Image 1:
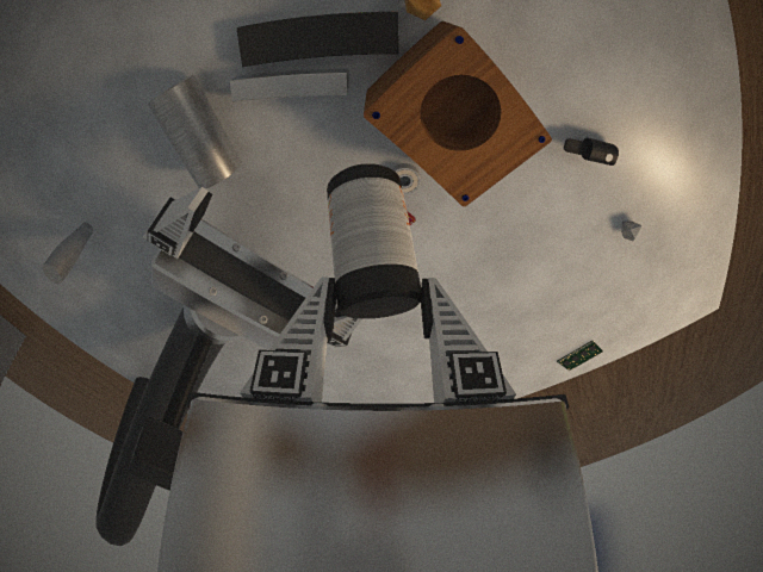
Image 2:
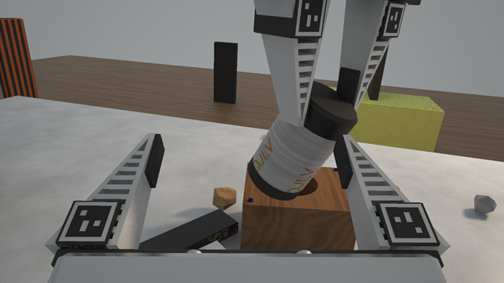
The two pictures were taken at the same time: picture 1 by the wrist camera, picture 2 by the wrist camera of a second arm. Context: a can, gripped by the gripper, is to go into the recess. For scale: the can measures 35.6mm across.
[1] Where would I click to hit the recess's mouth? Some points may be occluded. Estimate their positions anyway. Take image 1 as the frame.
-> [461, 114]

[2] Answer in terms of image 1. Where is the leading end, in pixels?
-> [363, 183]

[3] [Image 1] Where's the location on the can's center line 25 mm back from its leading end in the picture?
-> [369, 228]

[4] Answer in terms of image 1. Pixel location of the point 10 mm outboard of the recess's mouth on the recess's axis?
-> [465, 120]

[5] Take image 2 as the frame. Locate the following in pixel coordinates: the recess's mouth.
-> [290, 181]

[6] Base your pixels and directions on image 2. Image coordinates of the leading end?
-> [272, 179]

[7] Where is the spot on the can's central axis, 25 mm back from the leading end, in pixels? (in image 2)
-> [293, 150]

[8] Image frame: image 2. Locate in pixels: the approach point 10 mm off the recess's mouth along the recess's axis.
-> [291, 170]

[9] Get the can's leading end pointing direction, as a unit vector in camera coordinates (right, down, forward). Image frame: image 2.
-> [-0.43, 0.72, 0.55]

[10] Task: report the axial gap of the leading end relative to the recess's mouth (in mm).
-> 30

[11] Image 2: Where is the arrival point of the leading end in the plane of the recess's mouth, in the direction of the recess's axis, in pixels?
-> [269, 220]

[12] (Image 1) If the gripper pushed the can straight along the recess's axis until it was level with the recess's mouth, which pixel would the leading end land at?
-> [365, 157]

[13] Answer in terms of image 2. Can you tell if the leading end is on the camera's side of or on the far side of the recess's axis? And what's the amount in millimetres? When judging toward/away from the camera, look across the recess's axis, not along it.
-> 56 mm to the camera's side

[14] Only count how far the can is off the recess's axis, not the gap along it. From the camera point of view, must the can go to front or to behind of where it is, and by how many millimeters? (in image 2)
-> To behind, 56 mm

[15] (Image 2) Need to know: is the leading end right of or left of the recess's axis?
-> Left

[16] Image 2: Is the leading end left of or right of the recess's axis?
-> Left

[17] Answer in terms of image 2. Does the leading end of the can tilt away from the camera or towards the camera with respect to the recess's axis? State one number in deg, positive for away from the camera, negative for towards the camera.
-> +12

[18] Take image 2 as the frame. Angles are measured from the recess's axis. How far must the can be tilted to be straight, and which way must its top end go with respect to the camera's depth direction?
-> 12 degrees, top end away from the camera

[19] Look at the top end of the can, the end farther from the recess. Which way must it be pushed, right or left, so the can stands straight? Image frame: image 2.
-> Left

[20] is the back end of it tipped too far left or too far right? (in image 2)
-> right

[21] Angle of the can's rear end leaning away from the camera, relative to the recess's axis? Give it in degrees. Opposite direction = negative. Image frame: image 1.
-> +27

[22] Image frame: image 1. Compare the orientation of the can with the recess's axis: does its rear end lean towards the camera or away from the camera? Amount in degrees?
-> 27° away

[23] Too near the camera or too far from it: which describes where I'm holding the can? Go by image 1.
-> Too far from it.

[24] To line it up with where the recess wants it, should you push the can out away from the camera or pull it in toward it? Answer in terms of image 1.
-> Pull in

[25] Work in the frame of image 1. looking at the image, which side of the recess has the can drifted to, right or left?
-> left

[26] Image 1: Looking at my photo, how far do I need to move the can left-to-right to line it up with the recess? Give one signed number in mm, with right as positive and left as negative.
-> +55 mm
